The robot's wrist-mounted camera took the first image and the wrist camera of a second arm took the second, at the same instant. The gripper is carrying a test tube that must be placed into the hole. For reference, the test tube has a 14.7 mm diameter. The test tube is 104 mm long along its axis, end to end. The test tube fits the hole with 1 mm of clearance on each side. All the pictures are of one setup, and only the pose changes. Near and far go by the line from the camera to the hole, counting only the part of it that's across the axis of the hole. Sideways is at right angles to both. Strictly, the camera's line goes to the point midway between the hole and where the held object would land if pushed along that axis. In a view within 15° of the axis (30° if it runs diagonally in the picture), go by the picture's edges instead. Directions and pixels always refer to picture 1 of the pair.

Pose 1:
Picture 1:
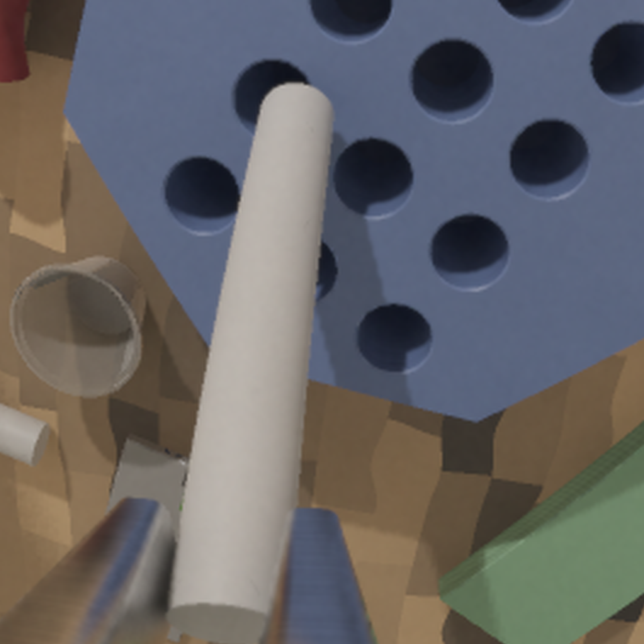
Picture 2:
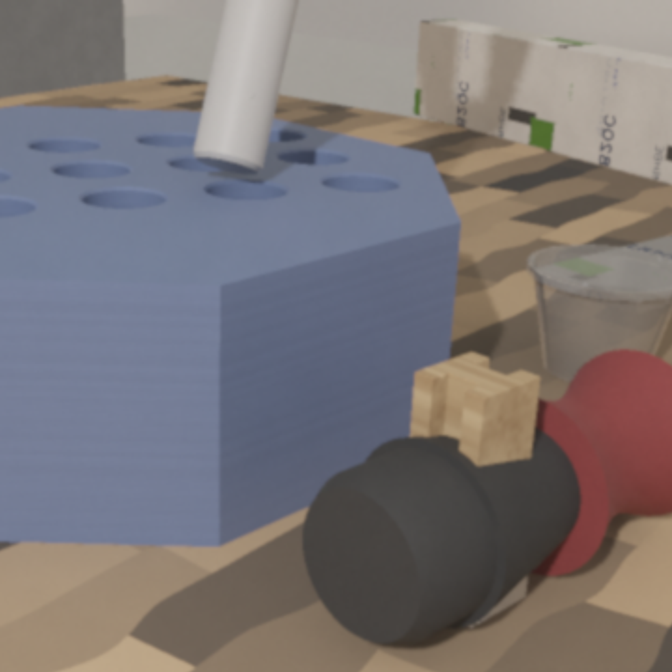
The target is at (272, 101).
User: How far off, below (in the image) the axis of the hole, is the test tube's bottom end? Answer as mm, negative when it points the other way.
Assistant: 1.4
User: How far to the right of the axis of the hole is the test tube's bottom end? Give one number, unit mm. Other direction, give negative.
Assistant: 5.7
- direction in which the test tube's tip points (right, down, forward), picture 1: [-0.03, -0.61, 0.79]

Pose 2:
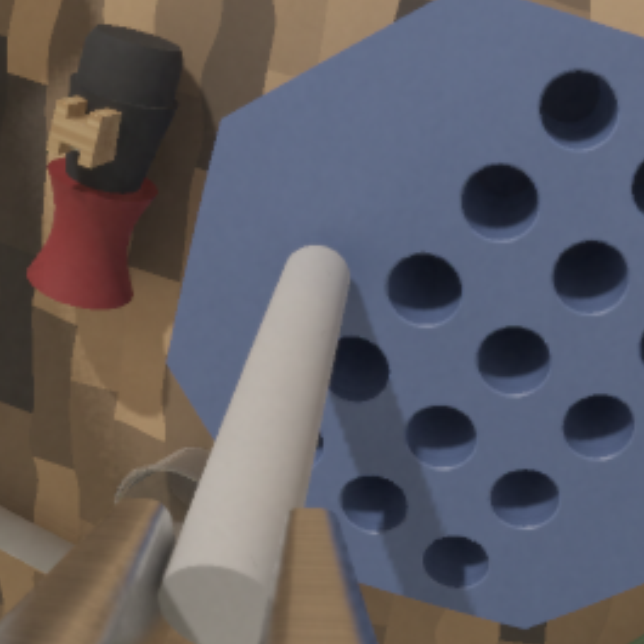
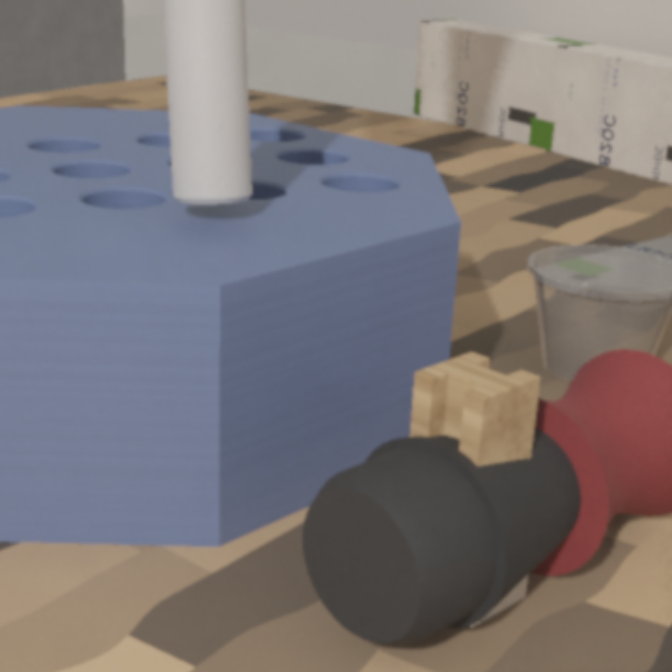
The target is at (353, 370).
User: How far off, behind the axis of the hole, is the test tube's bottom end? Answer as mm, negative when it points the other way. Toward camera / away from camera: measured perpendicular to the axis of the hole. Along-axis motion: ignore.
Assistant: -17.2
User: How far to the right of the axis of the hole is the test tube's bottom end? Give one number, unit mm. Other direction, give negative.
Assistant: -18.2
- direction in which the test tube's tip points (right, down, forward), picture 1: [-0.02, -0.23, 0.97]

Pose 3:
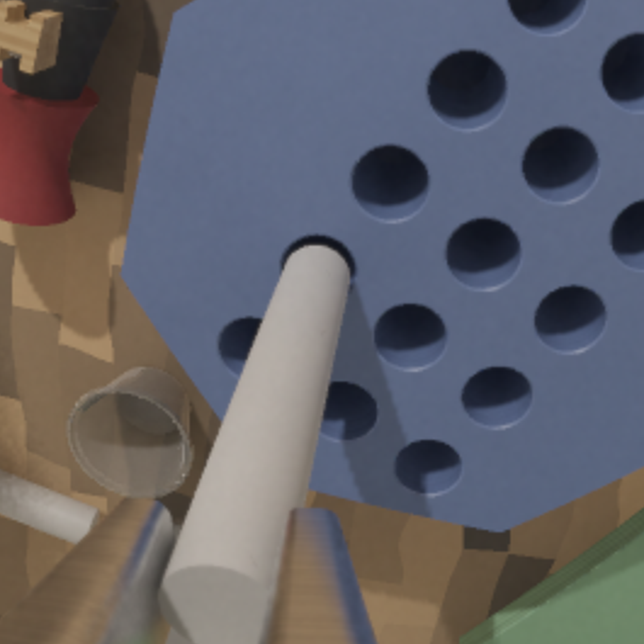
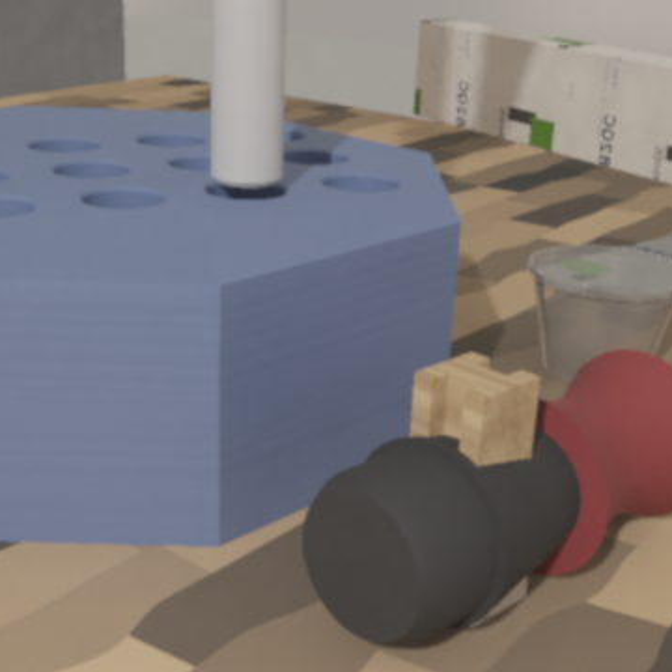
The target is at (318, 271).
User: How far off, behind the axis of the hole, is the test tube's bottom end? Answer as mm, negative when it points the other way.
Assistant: 0.0
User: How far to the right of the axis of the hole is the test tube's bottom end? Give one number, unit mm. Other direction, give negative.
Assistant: 0.0
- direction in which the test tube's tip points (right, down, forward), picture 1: [-0.02, -0.23, 0.97]

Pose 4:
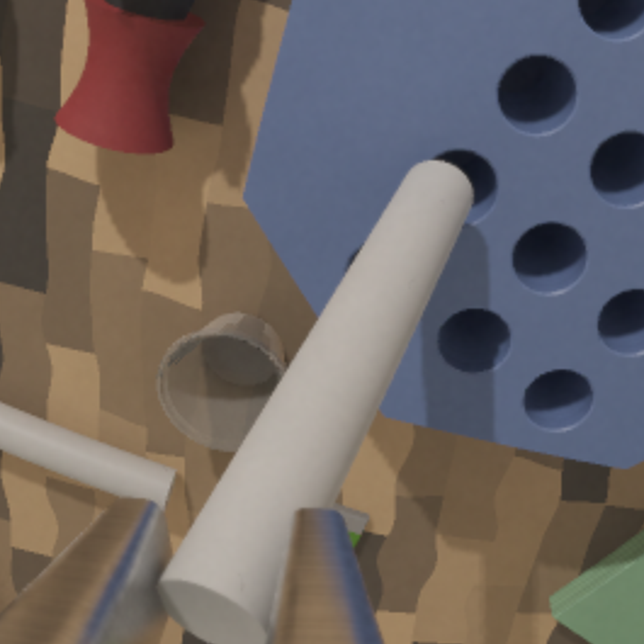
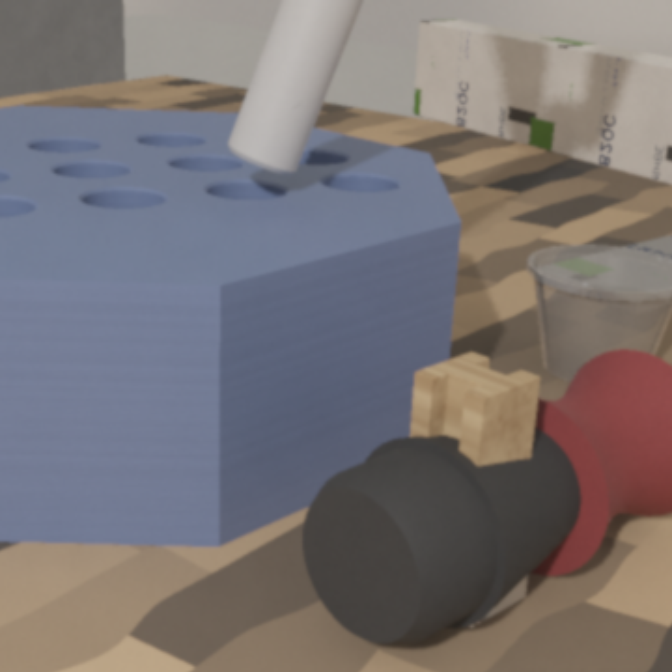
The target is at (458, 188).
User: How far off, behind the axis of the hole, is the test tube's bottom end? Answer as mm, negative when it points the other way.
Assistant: -2.2
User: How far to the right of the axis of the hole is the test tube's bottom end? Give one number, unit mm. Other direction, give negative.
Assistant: -4.0
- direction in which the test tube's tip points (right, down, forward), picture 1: [0.26, -0.44, 0.86]

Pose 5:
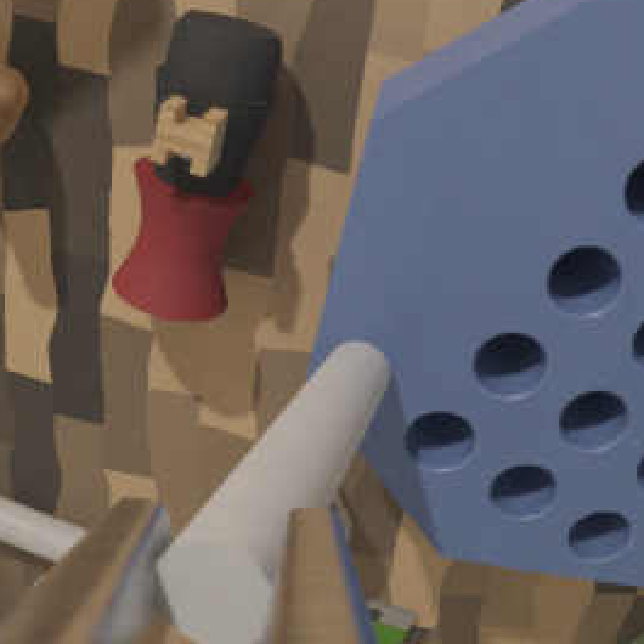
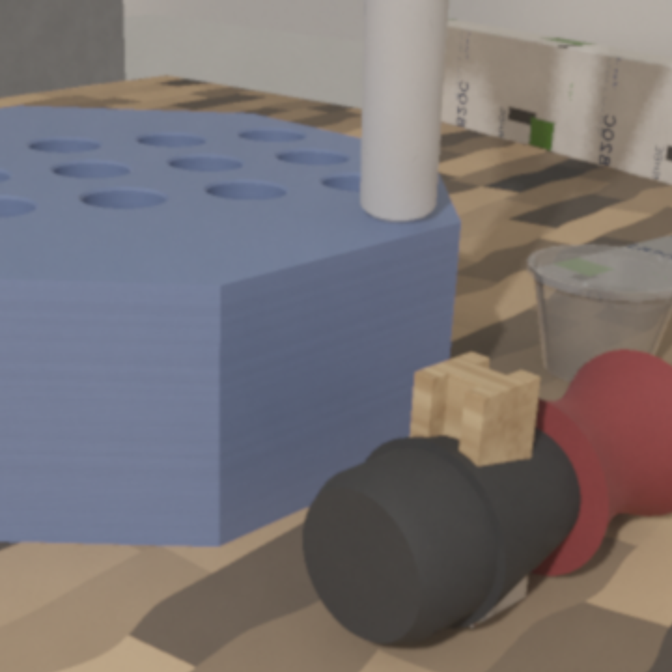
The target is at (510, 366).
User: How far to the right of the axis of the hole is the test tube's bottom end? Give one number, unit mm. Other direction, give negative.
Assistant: -34.6
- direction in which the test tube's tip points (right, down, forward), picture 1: [0.07, 0.01, 1.00]

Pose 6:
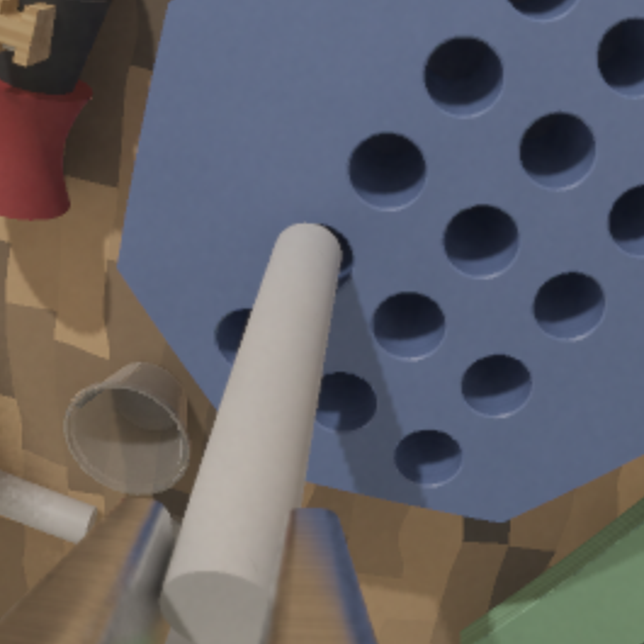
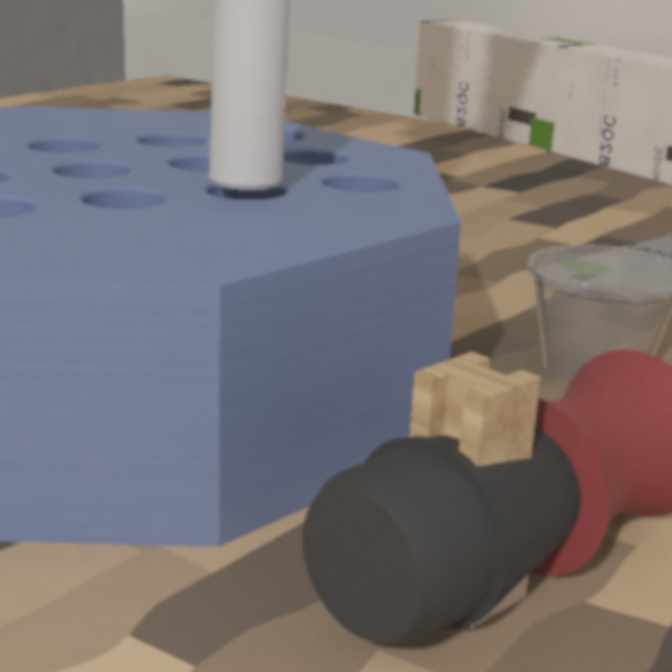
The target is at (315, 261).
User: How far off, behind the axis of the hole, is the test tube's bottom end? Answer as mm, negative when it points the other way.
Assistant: -2.3
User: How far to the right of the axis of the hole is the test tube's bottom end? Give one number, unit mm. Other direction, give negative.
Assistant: -2.2
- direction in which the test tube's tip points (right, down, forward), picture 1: [-0.04, -0.29, 0.96]
